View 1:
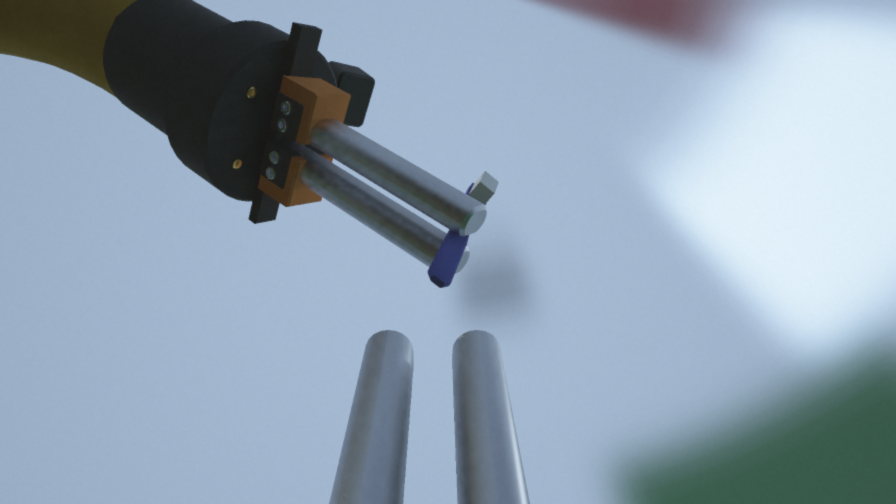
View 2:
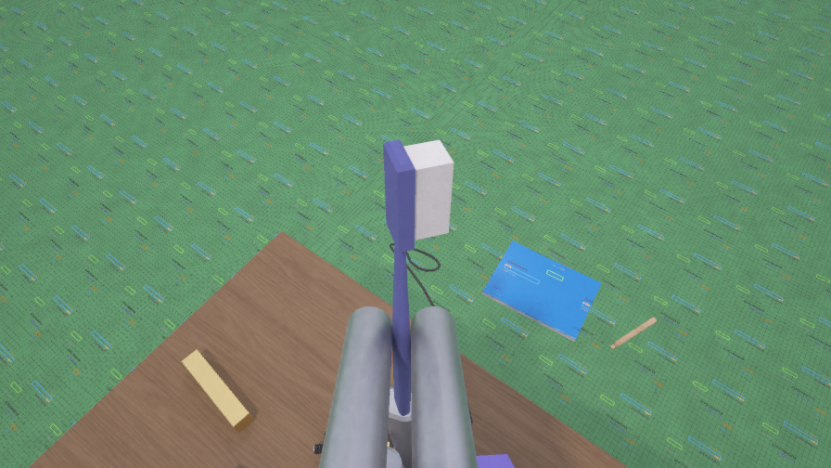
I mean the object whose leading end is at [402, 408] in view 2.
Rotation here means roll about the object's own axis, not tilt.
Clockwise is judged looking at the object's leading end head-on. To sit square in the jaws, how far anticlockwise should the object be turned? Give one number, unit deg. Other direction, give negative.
17

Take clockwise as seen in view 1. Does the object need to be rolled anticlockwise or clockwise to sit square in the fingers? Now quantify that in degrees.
Anticlockwise, 17°

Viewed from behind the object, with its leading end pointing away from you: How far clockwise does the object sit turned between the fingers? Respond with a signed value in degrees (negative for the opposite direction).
-17
